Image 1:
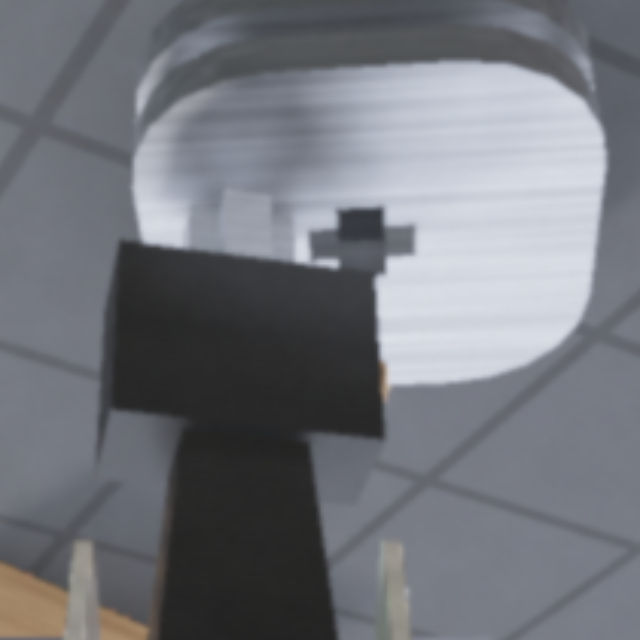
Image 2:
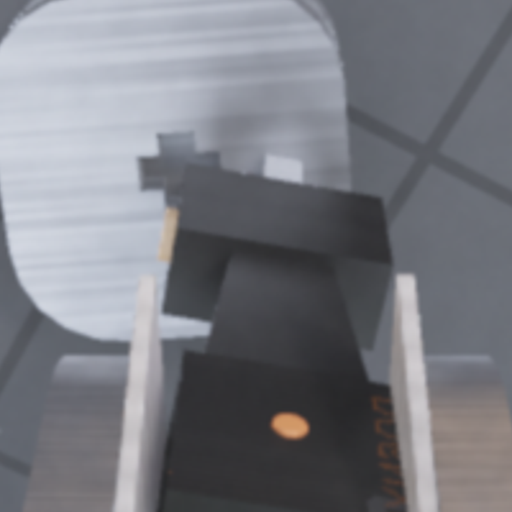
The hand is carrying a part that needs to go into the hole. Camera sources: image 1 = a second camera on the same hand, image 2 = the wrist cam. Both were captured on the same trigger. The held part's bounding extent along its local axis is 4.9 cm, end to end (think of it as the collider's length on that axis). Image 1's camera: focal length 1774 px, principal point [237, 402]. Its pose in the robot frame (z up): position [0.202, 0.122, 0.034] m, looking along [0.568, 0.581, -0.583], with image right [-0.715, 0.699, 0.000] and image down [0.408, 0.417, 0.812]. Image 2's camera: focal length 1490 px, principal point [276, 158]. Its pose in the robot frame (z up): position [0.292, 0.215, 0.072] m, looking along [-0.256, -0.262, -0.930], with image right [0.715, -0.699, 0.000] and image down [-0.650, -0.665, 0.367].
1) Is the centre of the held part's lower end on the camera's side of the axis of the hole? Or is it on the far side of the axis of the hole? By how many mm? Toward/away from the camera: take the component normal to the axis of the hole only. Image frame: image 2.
far side, 1 mm
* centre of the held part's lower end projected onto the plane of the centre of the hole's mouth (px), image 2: [276, 192]
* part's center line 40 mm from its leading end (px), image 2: [276, 470]
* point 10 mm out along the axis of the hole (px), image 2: [171, 221]
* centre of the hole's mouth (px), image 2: [179, 171]
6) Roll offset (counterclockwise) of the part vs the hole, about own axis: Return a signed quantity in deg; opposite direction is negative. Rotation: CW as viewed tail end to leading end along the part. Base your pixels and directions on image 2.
-16
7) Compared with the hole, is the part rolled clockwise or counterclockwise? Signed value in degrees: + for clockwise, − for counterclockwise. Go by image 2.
16
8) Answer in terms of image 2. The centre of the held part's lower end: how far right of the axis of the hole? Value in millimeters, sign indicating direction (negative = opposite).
8
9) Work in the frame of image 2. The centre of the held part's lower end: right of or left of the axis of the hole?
right
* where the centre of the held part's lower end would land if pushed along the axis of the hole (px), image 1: [238, 223]
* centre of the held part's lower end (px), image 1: [238, 225]
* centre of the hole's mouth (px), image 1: [361, 243]
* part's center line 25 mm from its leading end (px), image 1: [238, 575]
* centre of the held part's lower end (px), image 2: [276, 193]
